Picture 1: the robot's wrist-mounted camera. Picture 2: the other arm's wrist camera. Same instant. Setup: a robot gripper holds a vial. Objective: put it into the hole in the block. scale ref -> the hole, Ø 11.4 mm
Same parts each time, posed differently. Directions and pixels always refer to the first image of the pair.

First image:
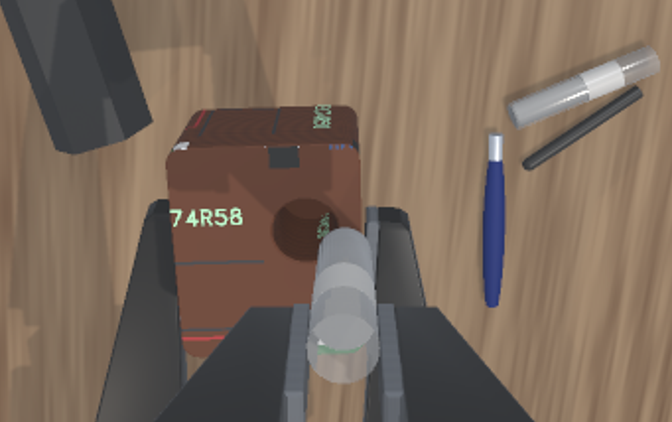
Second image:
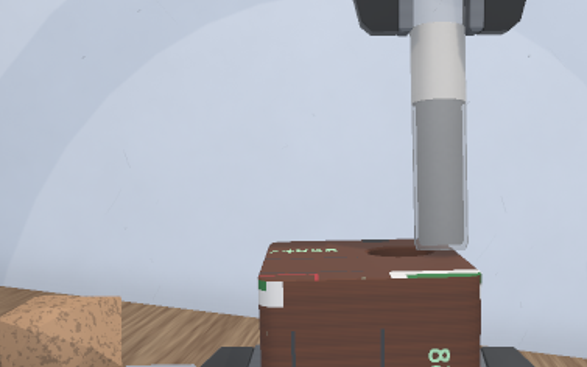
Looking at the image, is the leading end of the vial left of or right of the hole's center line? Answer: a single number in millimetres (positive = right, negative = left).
6.9
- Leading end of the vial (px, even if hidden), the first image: [344, 252]
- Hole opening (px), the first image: [305, 231]
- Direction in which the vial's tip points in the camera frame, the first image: [0.02, -0.20, 0.98]

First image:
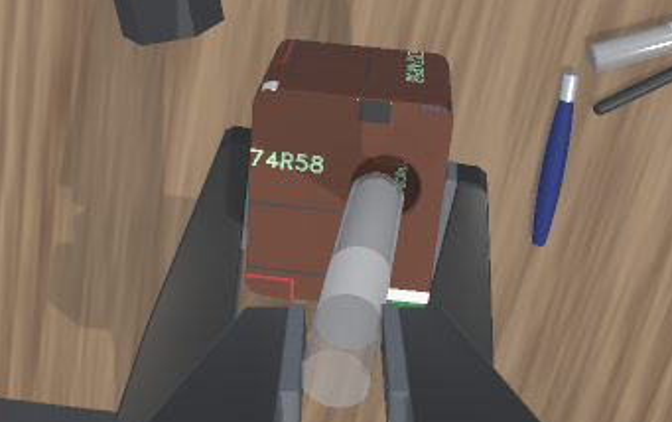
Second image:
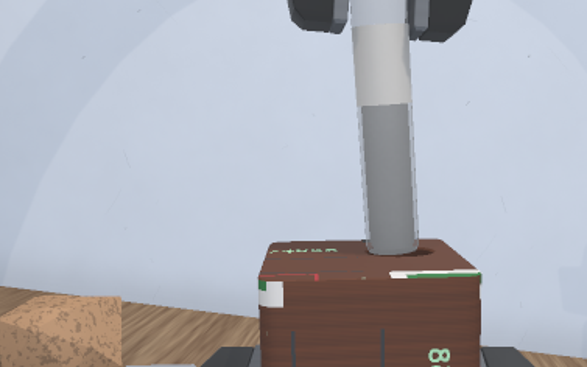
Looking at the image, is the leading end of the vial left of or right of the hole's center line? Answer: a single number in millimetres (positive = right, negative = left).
-1.3
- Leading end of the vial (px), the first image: [377, 194]
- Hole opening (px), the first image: [385, 188]
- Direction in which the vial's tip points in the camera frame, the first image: [0.15, -0.48, 0.86]

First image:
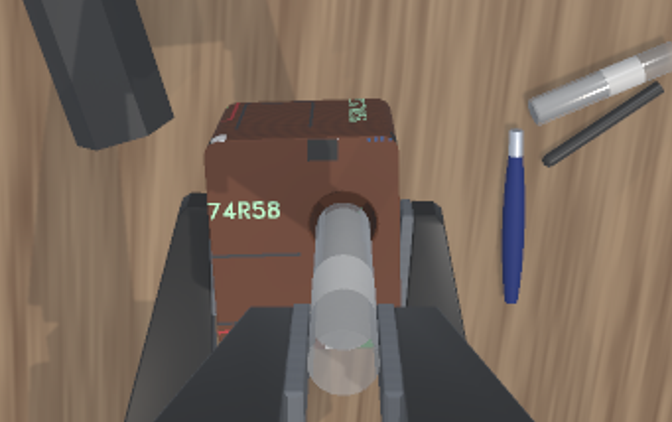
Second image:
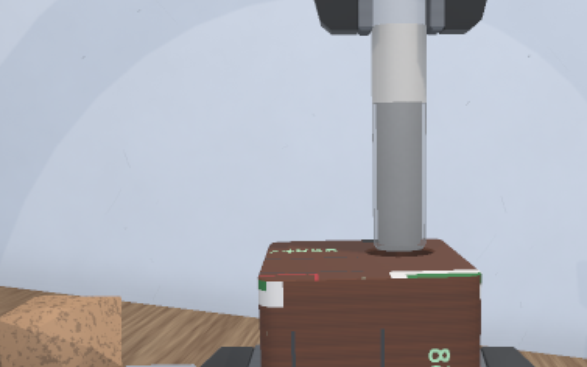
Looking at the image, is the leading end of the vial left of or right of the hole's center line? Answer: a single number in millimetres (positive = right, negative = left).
0.0
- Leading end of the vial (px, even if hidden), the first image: [343, 225]
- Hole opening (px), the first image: [343, 224]
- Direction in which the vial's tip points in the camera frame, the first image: [0.01, -0.33, 0.94]
